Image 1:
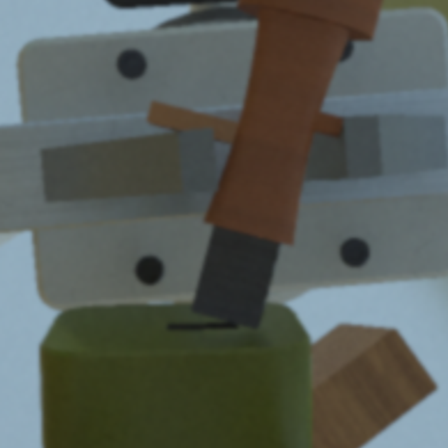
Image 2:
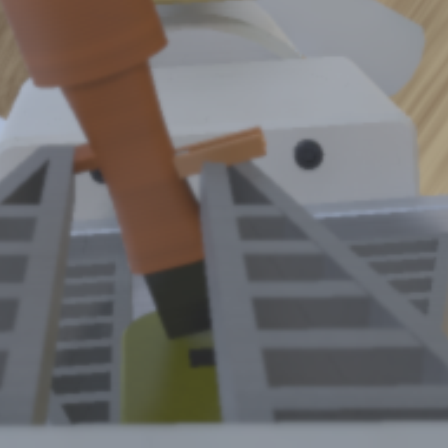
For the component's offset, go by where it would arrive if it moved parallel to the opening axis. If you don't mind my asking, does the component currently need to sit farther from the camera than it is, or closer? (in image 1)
farther

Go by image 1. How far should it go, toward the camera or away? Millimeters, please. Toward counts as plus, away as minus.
-4.1 mm

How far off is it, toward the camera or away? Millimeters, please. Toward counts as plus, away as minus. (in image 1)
+4.1 mm

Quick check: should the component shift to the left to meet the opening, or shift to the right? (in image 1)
It should shift to the left.

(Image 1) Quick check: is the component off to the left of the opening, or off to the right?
It's off to the right.

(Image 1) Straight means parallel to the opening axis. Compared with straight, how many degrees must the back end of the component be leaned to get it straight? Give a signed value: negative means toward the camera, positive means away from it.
-7°

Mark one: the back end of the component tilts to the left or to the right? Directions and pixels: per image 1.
right

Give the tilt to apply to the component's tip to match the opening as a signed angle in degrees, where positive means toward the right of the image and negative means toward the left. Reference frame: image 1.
+16°
